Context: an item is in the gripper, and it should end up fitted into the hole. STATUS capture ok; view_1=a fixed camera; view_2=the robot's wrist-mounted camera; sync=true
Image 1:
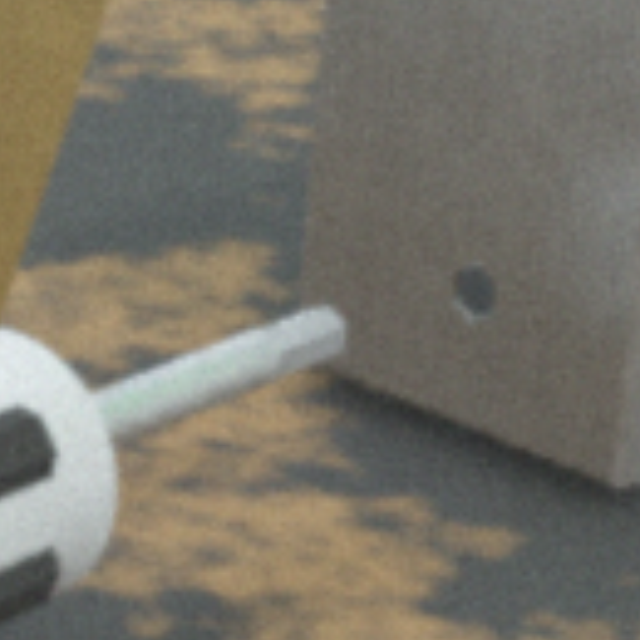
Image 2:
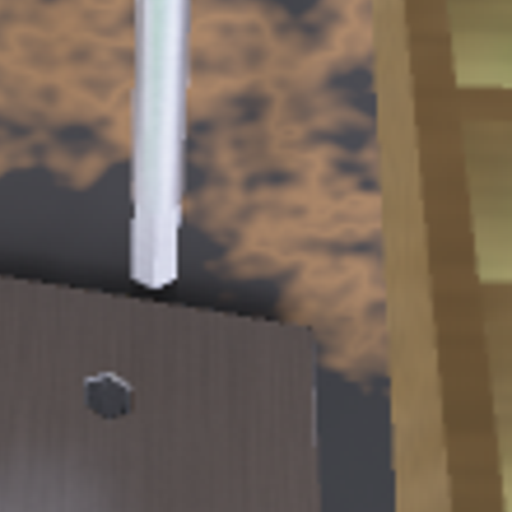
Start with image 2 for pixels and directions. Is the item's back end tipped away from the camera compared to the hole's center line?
no
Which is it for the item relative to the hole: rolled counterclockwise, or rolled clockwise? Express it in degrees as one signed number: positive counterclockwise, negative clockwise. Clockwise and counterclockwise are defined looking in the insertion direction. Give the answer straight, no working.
-1
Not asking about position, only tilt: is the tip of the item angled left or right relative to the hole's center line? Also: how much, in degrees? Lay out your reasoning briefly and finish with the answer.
Tip at (154, 270)
30 mm back along its center line: (162, 27)
If it were straight, that would be at (242, 29)
The difference has a component of 75.3 px left
At about 12.41 px/mm, that's 75.3 / 12.41 = 6.1 mm
Its back end leans asin(6.1 / 30) = 12° that way, so its tip points right
Final answer: right, 12°
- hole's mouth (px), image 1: (473, 292)
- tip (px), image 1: (326, 330)
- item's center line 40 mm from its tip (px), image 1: (33, 451)
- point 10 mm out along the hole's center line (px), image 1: (391, 313)
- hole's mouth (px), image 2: (108, 395)
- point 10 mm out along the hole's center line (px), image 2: (133, 326)
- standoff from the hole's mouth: 17.7 mm
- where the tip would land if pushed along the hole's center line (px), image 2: (108, 395)
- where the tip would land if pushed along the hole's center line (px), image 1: (473, 292)
